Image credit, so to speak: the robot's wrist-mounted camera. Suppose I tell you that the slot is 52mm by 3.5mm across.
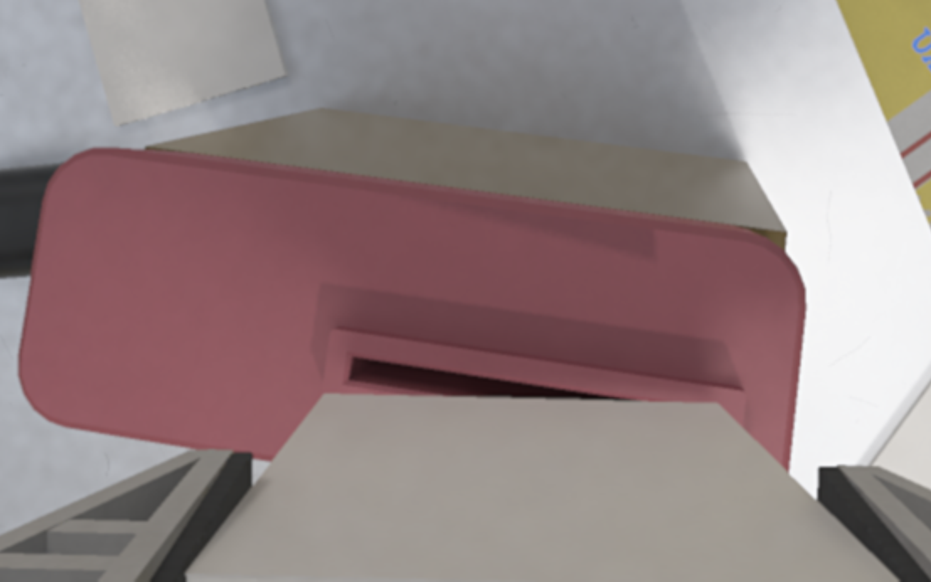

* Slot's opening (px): [529, 396]
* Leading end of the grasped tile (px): [520, 409]
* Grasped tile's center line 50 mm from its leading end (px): [535, 515]
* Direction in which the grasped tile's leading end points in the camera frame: [-0.01, 0.10, 1.00]
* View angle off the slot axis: 11 degrees
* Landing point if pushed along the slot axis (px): [529, 394]
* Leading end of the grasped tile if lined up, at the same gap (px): [520, 411]
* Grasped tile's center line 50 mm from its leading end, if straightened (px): [460, 511]
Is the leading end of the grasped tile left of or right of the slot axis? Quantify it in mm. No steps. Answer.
Right, 0.1 mm
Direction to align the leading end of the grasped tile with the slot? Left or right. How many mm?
Left, 0.1 mm
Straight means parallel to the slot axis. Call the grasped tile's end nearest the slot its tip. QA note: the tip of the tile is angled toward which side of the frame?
Left
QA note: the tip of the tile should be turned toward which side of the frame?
Right
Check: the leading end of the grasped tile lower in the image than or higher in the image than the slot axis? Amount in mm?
Higher, 0.3 mm
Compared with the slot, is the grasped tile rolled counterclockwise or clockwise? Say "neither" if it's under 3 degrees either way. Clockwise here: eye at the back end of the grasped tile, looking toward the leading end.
Counterclockwise
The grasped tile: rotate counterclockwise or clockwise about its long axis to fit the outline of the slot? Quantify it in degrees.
Clockwise, 6 degrees
